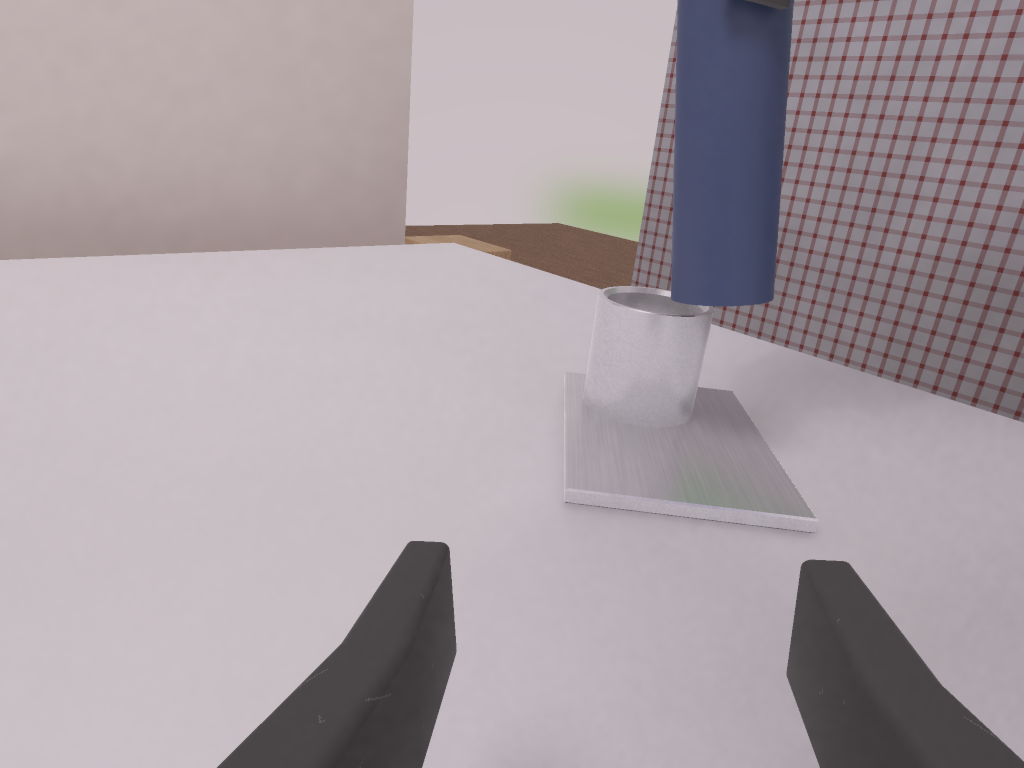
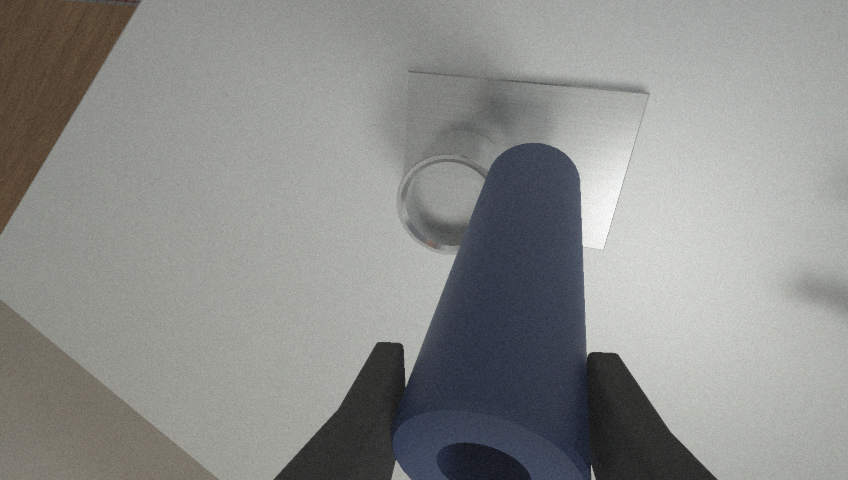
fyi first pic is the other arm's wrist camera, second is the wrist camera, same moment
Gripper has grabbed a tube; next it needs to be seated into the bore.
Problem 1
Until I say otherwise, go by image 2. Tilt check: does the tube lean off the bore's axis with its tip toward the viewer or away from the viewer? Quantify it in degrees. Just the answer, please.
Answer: 9° toward
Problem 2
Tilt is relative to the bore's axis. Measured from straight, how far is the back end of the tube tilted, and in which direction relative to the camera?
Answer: 9°, away from the camera
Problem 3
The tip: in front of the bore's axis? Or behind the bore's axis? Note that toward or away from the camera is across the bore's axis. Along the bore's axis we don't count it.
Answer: in front
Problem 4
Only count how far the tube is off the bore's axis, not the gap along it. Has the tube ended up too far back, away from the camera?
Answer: No
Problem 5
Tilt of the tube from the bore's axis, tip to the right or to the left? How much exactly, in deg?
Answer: 4° right
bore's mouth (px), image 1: [655, 299]
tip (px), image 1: [721, 297]
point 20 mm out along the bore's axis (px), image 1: [664, 253]
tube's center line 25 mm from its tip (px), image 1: [724, 229]
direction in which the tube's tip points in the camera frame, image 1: [0.04, 0.96, 0.28]
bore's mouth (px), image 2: [448, 207]
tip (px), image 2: [531, 186]
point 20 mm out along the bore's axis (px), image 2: [441, 224]
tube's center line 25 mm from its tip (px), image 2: [526, 217]
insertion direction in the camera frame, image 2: [0.20, -0.43, 0.88]
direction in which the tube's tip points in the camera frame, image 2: [0.28, -0.54, 0.79]
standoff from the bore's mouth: 1.09 cm
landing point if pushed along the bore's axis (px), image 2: [531, 178]
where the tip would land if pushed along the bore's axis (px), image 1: [715, 325]
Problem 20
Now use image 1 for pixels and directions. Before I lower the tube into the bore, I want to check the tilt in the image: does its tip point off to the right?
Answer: Yes
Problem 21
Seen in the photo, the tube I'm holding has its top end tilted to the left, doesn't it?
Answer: Yes
